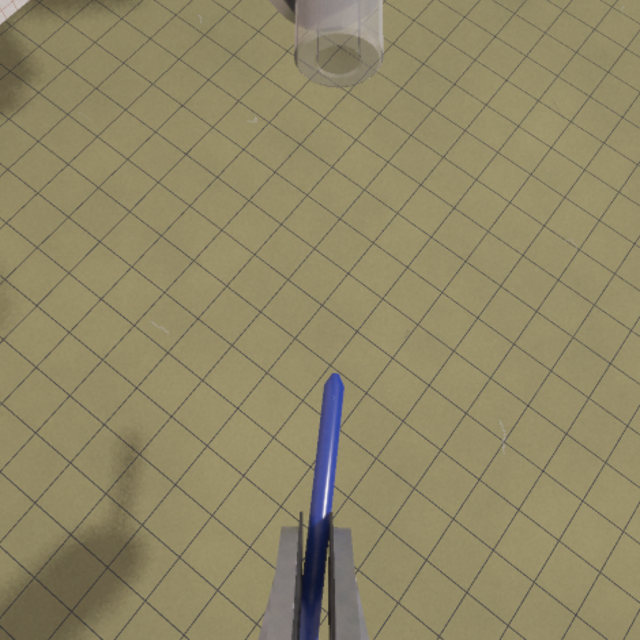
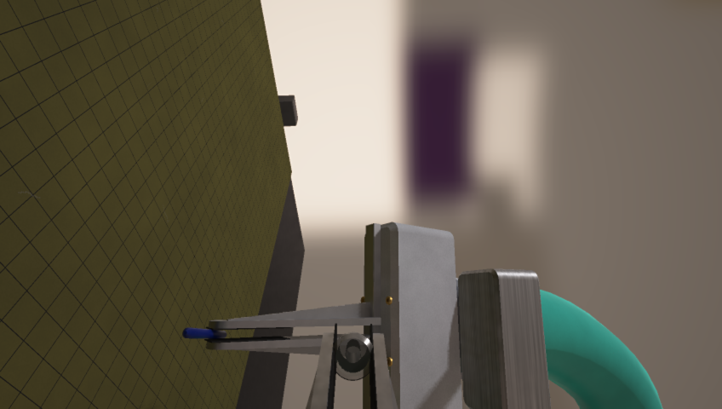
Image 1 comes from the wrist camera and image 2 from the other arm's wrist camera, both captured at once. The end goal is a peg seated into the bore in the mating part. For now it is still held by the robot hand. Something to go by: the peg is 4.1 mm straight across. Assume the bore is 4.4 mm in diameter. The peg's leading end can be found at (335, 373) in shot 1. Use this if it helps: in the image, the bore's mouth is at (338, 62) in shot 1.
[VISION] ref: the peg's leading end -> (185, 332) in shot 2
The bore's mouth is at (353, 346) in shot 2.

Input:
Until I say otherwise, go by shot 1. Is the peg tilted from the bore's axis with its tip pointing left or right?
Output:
Right

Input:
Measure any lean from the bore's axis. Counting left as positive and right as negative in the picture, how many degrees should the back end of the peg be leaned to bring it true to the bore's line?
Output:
-5.5°

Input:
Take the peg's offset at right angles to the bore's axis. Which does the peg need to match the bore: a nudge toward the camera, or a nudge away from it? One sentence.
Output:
It needs a nudge toward the camera.

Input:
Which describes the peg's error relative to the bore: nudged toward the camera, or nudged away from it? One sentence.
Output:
It's nudged away from the camera.

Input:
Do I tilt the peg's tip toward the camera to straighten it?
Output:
No.

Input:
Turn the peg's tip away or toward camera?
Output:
away
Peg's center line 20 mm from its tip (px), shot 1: (324, 477)
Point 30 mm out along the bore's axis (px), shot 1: (335, 351)
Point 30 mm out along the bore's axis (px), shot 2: (353, 337)
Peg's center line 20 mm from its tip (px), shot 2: (202, 333)
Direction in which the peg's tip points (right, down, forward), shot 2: [0.05, -0.34, -0.94]
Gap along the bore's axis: 0.0214 m
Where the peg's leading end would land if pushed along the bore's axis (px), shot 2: (156, 337)
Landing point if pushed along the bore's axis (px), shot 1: (336, 271)

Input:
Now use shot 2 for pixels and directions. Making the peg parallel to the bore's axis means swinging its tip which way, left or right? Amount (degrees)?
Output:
2.0° left

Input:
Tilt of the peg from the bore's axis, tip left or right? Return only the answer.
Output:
Right
